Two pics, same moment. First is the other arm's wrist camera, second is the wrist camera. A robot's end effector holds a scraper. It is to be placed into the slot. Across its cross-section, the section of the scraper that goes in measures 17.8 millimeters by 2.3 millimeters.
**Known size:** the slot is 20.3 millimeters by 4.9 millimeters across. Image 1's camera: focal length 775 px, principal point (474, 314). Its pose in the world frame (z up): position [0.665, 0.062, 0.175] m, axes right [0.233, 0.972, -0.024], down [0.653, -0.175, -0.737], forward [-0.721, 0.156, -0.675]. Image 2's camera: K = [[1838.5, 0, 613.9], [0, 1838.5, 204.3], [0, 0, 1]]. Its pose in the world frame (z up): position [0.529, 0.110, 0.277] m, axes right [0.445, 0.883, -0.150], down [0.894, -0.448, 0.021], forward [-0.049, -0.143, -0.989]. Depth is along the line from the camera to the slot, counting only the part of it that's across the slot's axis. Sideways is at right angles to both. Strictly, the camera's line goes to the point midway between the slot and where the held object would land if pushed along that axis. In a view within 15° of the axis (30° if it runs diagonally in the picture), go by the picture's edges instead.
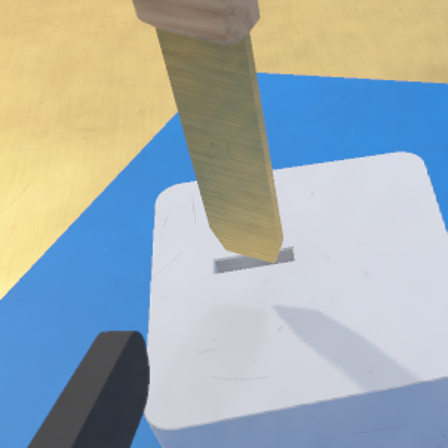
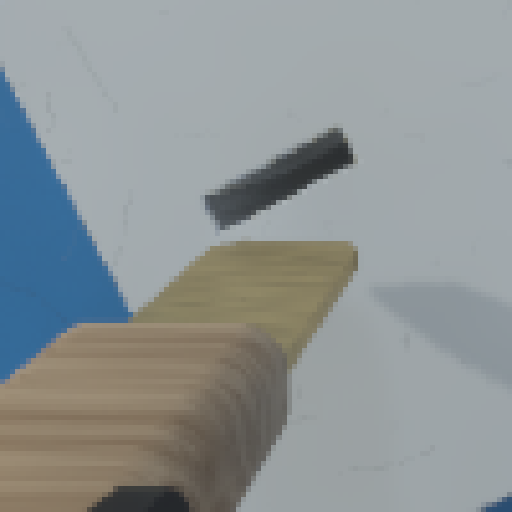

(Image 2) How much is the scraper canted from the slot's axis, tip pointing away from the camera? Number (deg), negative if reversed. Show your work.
Tip at (295, 244)
50 mm back along its center line: (207, 345)
If it were straight, that would be at (151, 309)
The difference has a component of 37.2 px toward the camera
At about 9.9 px/mm, that's 37.2 / 9.9 = 3.8 mm
Its rear end leans asin(3.8 / 50) = 4° that way, so its tip points away from the camera
Answer: 4
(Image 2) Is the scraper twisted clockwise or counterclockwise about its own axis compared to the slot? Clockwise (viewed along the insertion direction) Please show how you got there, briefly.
Across its tip, its midline runs from (244, 243) to (347, 245)
Matched to the slot, that would run from (250, 267) to (340, 220)
So it's rolled about 28° clockwise
Answer: clockwise
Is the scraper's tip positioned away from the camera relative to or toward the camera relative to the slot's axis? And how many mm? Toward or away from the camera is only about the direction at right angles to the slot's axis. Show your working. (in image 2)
Image 2: tip at (295, 244), slot at (279, 180)
Image 1: tip at (251, 255), slot at (254, 260)
Let g be the gap along the axis, d the offset away from image 2's camera, and s the offset downward in image 2
s ≈ 8.3 mm
In image 2 it looks 0.6 mm out along the axis: 0.3 g + 0.95 d - 0.06 s = 0.6
In image 1 it looks 1.3 mm out along the axis: 0.75 g + 0.16 d - 0.64 s = 1.3
Solving: g = 9.2 mm, d = -1.7 mm
Answer: toward, 1.7 mm
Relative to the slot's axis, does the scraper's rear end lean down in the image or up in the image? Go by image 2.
down
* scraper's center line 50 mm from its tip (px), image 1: (214, 85)
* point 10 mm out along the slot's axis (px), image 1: (245, 231)
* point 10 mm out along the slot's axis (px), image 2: (256, 187)
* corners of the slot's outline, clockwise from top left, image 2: (203, 198), (338, 127), (356, 161), (220, 232)
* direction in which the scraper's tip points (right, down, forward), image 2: [0.00, -0.17, 0.98]
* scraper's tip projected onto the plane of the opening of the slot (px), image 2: (315, 235)
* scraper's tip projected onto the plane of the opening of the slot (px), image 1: (259, 281)
